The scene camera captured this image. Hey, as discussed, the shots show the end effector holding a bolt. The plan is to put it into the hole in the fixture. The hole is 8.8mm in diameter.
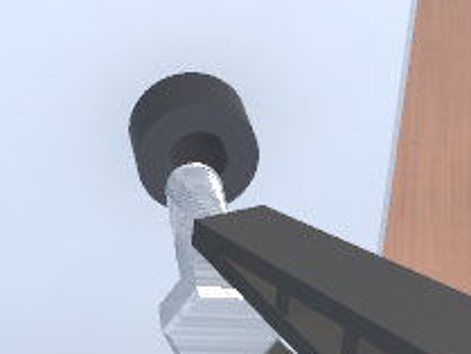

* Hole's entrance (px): [198, 159]
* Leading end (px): [193, 186]
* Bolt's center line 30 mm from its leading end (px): [216, 304]
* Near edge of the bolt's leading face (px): [186, 163]
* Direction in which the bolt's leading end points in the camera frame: [-0.08, -0.43, 0.90]
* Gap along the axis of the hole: 8 mm
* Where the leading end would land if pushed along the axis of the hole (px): [185, 161]
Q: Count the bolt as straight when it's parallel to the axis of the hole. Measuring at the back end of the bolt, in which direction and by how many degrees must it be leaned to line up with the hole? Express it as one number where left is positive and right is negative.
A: -2.6°
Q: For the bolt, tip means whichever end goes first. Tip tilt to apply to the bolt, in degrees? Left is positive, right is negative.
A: +2.6°
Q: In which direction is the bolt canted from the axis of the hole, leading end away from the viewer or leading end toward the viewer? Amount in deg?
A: Away, 1.0°
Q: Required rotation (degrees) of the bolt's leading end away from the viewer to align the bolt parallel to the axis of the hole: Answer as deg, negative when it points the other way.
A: -1.0
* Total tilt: 2.8°
